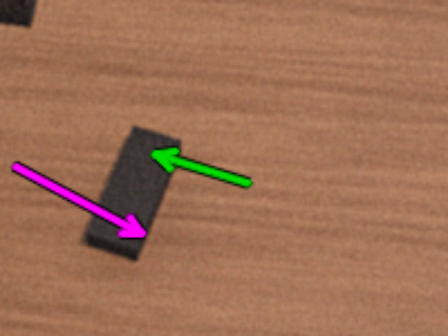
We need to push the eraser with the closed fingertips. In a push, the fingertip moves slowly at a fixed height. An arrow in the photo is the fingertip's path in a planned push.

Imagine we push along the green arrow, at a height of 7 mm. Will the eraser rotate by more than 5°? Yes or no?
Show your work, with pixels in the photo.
The push goes from (247, 183) to (156, 154).
In the photo, it goes mostly left.
The center of mass is at (135, 192).
The push's line passes above the center of mass.
Pushing left, above the center of mass, turns it counterclockwise.
Answer: Yes
